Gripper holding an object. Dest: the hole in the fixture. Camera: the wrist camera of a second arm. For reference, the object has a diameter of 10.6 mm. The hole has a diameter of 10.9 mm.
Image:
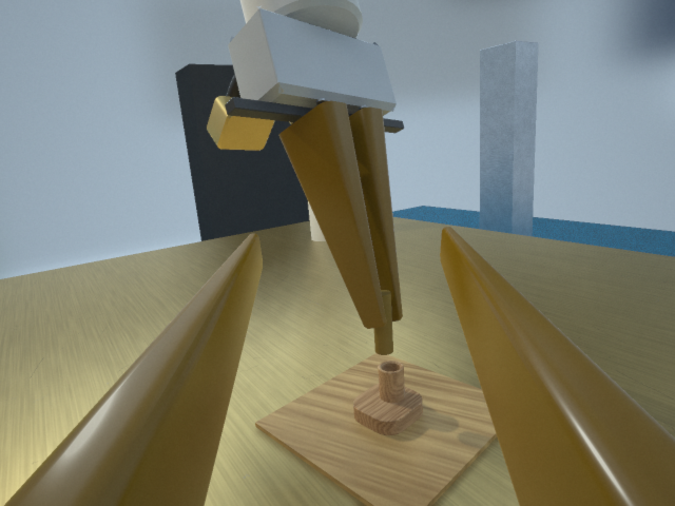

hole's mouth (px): (390, 366)
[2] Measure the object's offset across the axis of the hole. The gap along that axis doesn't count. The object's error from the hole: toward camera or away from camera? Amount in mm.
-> Toward camera, 5 mm.
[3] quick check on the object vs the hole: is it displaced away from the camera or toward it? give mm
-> toward the camera, 5 mm
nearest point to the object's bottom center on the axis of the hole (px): (389, 346)
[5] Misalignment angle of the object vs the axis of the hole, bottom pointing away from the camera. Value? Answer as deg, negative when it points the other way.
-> -1.3
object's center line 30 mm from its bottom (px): (381, 301)
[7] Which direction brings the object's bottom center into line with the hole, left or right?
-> right
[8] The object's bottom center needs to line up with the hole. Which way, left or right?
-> right
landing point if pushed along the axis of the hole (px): (385, 371)
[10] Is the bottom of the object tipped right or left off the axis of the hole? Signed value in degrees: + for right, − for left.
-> -0.2
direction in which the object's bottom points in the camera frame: [0.07, 0.97, 0.22]
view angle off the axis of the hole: 61.1°
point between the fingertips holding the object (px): (384, 324)
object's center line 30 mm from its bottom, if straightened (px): (381, 302)
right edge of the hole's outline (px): (400, 366)
